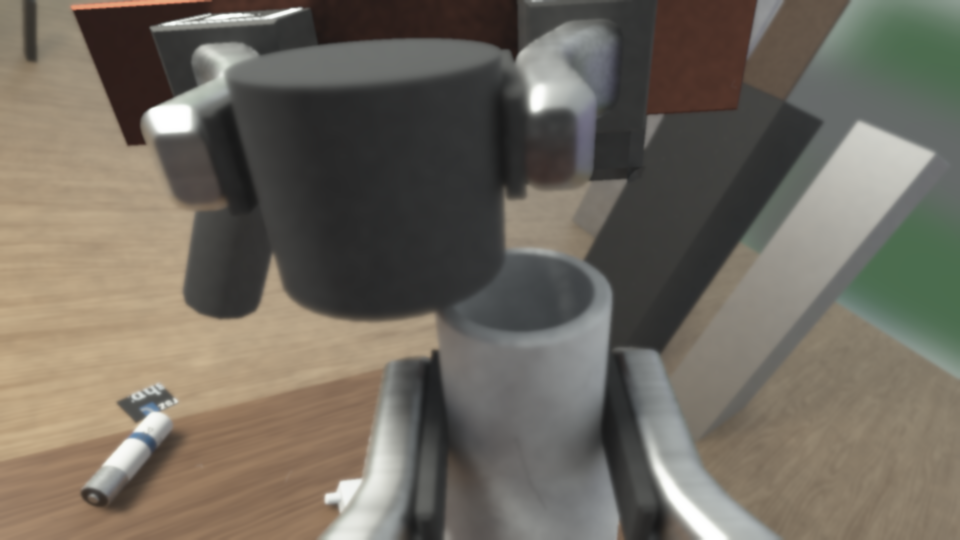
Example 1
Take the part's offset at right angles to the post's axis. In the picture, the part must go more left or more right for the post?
More right
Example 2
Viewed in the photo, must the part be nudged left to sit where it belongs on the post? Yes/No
No
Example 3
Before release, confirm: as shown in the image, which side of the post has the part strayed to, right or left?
Left
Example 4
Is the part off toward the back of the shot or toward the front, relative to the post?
Toward the back
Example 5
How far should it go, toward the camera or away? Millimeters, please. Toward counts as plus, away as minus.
+2.6 mm
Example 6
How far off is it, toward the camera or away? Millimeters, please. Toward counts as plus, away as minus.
-2.6 mm
